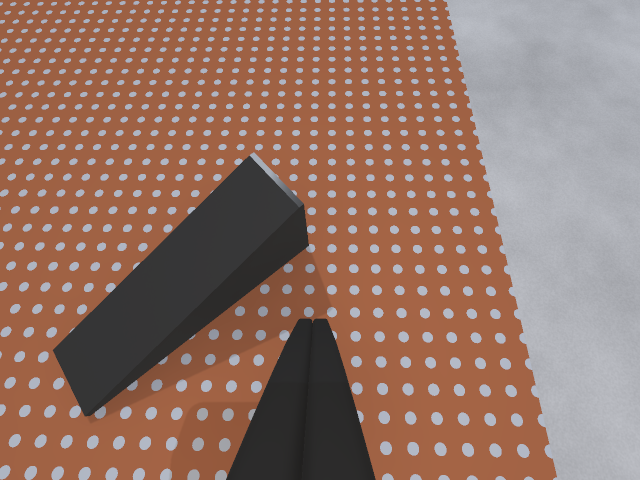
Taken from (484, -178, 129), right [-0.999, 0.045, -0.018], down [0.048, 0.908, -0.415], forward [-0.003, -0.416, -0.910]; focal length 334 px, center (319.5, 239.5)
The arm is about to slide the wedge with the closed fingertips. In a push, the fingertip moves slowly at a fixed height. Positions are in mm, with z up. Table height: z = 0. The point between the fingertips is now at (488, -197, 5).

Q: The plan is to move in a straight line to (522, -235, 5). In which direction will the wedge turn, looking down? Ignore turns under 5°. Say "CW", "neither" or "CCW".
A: CCW
